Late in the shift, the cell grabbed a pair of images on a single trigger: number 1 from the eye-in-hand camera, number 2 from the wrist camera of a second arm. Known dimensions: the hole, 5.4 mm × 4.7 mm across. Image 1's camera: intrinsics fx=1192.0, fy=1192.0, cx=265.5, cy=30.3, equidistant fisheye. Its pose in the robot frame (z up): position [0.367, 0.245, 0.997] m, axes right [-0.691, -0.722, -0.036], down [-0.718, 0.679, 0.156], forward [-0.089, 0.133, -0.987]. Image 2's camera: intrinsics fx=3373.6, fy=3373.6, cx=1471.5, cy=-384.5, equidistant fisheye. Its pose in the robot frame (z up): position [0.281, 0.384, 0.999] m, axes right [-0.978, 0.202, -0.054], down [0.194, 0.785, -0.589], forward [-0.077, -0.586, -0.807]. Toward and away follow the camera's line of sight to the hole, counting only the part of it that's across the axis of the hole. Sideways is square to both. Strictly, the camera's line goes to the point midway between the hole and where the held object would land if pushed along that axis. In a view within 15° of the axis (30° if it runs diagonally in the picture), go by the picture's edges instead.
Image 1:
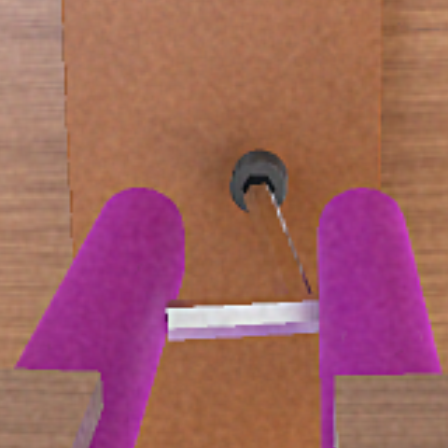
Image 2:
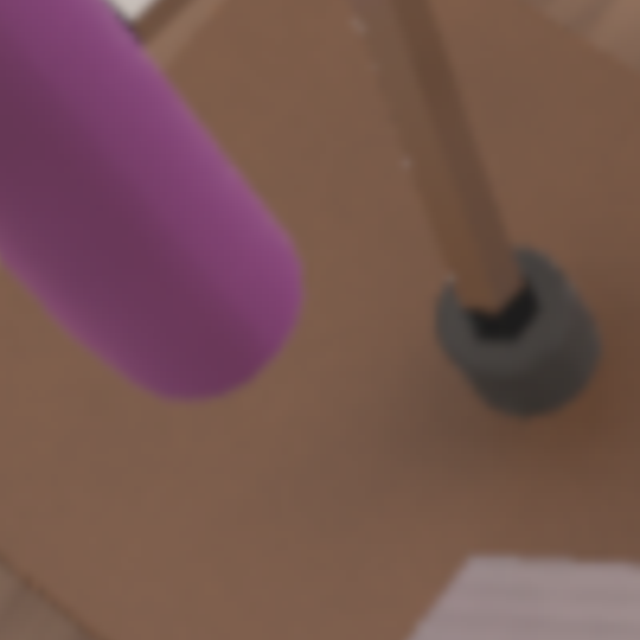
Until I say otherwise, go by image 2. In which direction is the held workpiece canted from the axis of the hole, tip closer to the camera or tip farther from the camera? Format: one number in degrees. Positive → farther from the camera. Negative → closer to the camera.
-1
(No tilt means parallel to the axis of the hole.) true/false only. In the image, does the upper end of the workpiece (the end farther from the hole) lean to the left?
false
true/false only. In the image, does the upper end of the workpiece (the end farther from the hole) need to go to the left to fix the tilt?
true
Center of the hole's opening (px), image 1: (258, 188)
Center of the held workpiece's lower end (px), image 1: (258, 196)
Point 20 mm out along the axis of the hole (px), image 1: (252, 228)
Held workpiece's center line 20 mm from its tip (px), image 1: (274, 240)
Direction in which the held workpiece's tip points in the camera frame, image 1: [-0.12, -0.18, 0.98]
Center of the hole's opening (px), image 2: (501, 308)
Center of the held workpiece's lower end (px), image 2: (487, 282)
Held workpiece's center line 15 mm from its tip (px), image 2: (439, 146)
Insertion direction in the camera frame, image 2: [0.05, 0.59, 0.81]
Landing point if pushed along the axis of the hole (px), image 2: (505, 307)
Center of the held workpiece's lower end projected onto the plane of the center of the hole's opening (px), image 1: (259, 189)
